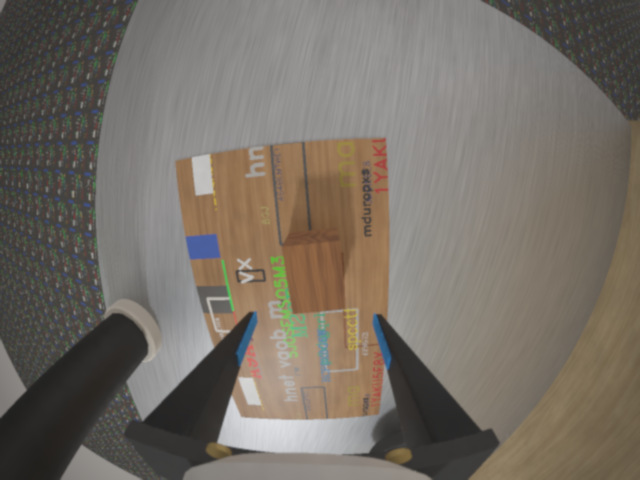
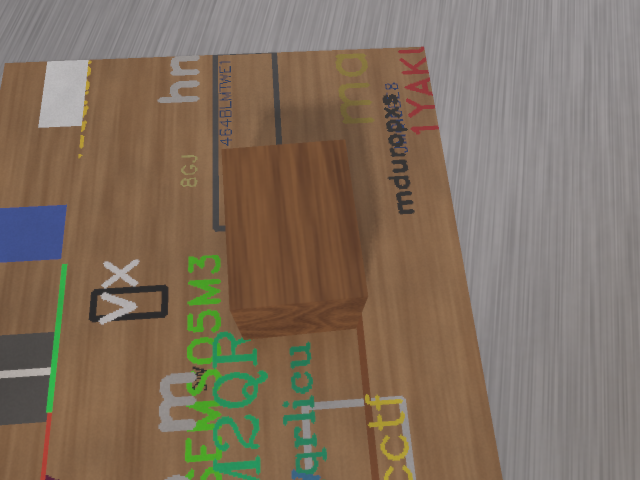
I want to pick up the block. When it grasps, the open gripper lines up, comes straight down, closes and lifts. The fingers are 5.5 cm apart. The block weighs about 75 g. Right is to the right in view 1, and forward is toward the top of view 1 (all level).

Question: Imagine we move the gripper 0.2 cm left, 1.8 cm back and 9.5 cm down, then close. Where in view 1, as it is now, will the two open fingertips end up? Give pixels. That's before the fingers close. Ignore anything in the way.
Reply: (281, 274) and (347, 275)

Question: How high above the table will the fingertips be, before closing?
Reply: 3.7 cm

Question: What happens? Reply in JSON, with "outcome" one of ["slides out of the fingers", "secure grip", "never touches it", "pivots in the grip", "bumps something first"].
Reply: {"outcome": "secure grip"}
